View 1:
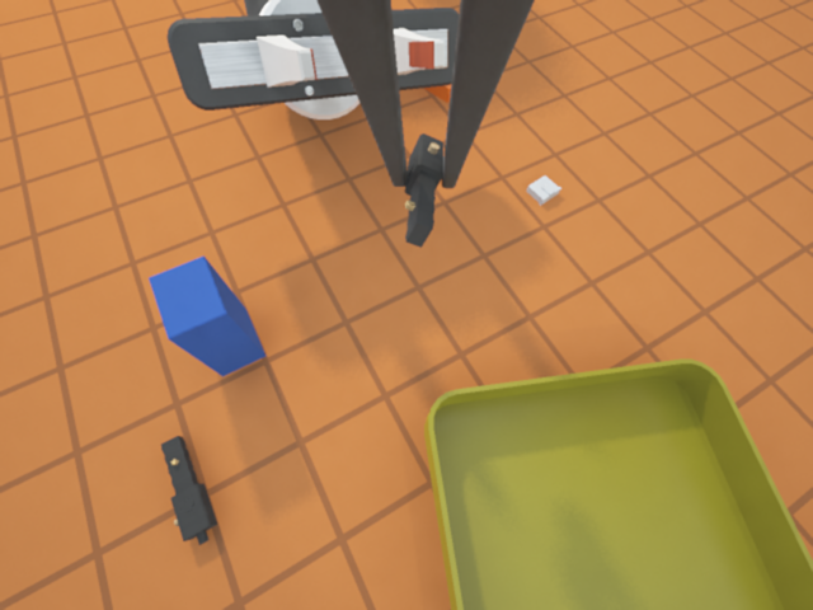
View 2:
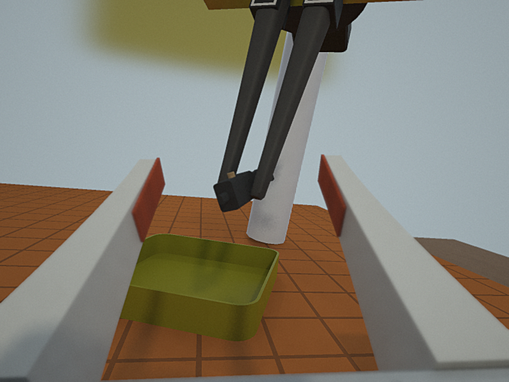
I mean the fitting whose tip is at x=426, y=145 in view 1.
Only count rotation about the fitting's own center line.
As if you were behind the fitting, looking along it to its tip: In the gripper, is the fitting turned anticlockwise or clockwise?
clockwise
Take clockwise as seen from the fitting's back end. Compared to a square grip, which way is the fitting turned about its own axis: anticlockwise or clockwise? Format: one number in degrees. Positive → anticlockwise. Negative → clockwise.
-23
